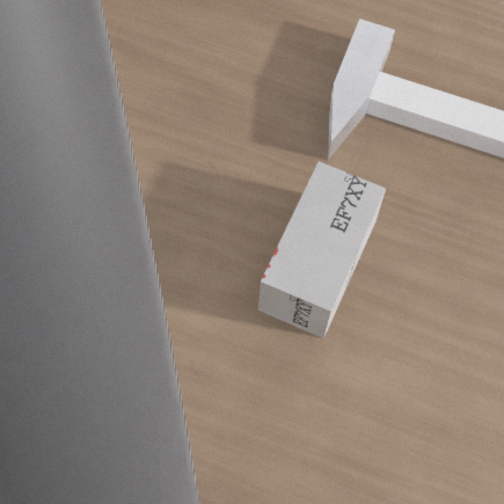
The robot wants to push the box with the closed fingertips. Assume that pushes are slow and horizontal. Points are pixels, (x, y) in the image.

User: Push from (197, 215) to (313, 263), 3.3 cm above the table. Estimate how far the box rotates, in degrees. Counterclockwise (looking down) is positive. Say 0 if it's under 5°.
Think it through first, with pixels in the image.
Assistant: In the image, it goes mostly right.
The center of mass is at (321, 249). Projected to the push's height, it's at (323, 238).
The push's line passes below the center of mass.
Pushing right, below the center of mass, turns it counterclockwise.
Answer: 33
